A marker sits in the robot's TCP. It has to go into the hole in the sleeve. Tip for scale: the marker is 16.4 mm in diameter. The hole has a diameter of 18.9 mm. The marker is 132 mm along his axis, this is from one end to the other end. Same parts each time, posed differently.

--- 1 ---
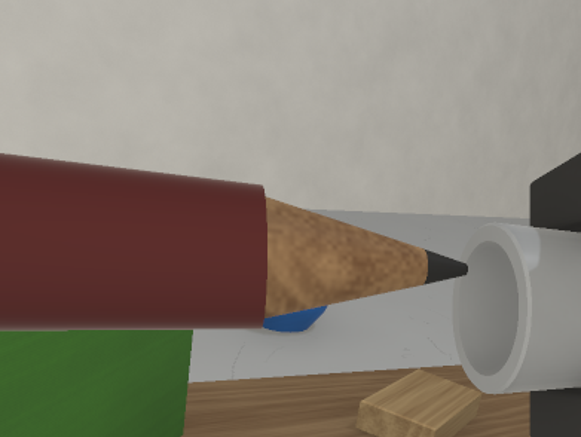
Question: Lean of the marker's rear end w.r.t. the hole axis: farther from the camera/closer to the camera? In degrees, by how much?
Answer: Farther, 2.3 degrees
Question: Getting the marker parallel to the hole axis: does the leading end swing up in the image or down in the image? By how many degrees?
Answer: Down, 0.2 degrees
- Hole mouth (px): [485, 308]

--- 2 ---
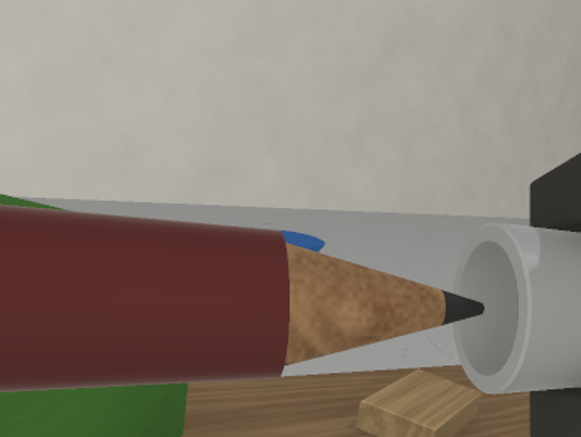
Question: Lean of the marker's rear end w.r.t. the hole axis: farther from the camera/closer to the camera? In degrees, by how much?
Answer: 0.0 degrees
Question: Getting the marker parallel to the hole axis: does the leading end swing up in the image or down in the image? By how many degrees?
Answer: Up, 0.2 degrees
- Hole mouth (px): [485, 308]

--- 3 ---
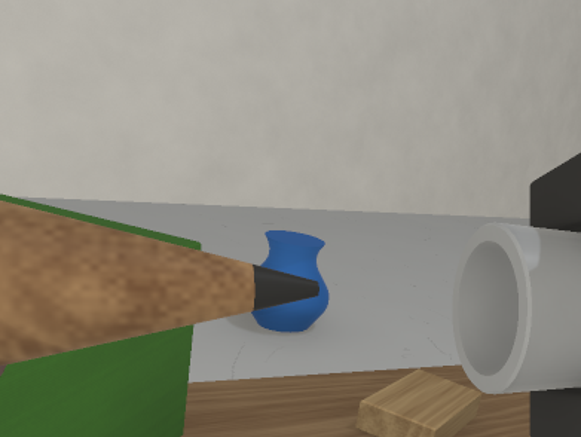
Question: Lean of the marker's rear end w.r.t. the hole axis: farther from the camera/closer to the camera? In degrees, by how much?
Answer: Farther, 0.6 degrees
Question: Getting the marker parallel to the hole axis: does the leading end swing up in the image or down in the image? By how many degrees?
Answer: Down, 0.9 degrees
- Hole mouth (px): [485, 308]

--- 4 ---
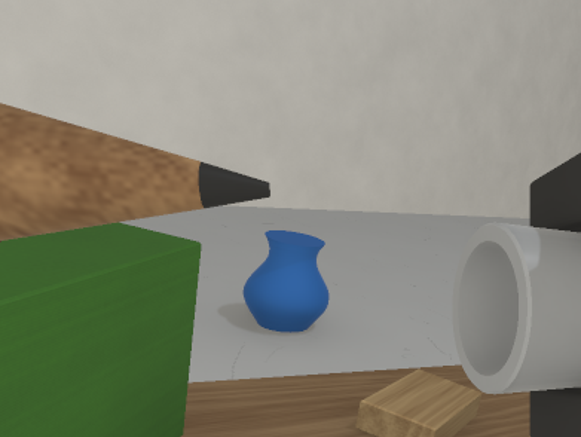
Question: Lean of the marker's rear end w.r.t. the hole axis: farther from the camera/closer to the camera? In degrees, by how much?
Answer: Farther, 12.2 degrees
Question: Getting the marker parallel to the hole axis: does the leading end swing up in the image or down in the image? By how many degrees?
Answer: Down, 2.6 degrees
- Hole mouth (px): [485, 308]

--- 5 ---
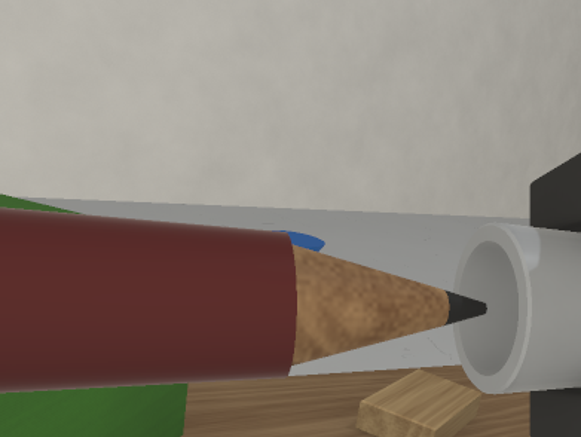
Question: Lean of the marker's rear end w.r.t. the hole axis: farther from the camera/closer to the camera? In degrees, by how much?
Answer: 0.0 degrees
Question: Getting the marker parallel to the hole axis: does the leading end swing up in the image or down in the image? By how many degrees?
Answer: 0.0 degrees
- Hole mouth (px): [485, 308]

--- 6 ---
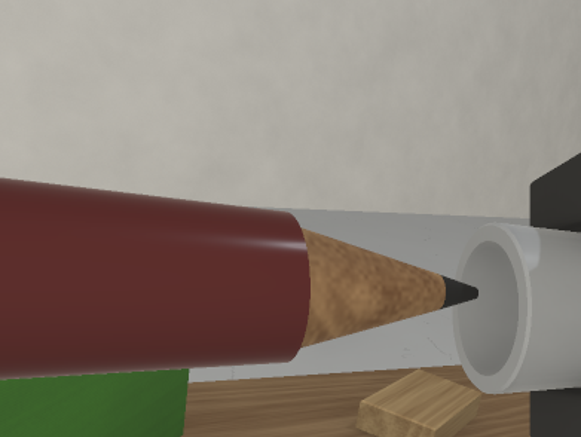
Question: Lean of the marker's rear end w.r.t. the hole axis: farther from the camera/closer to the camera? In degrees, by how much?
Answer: Closer, 8.8 degrees
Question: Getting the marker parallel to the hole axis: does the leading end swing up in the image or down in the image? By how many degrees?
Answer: Down, 0.4 degrees
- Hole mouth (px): [485, 308]

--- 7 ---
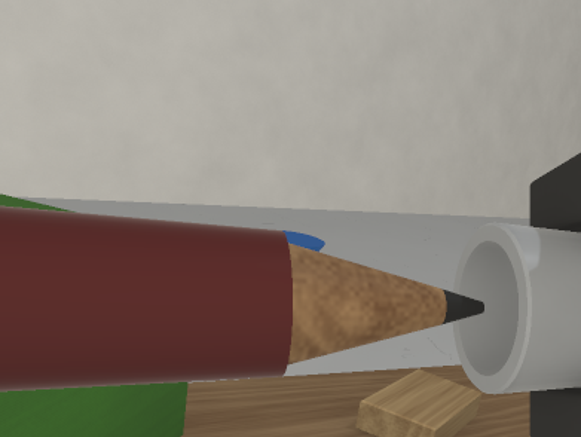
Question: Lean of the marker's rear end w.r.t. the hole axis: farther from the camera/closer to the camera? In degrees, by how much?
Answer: 0.0 degrees
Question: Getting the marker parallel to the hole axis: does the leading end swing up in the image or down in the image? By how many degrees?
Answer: 0.0 degrees
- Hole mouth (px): [485, 308]
